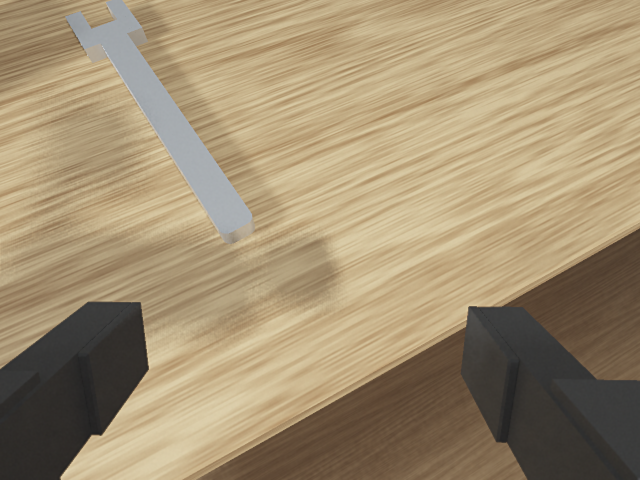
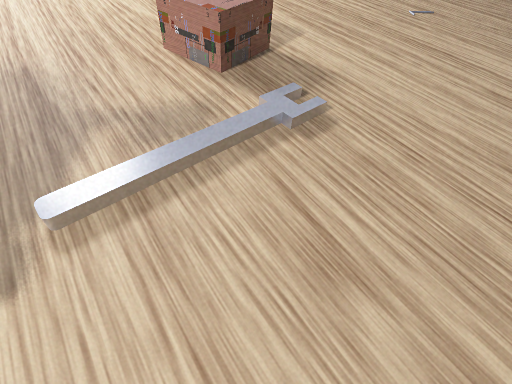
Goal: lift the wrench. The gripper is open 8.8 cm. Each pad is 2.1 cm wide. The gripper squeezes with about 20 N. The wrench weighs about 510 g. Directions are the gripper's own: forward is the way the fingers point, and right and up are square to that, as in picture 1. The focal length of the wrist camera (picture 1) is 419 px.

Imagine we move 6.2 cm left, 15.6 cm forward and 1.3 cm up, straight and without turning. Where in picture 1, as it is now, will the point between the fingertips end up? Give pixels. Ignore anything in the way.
[218, 192]

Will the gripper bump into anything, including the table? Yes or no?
Yes

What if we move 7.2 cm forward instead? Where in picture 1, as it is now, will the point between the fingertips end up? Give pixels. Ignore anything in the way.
[312, 255]

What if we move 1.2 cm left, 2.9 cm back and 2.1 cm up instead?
[236, 316]

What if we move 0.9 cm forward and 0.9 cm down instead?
[305, 349]
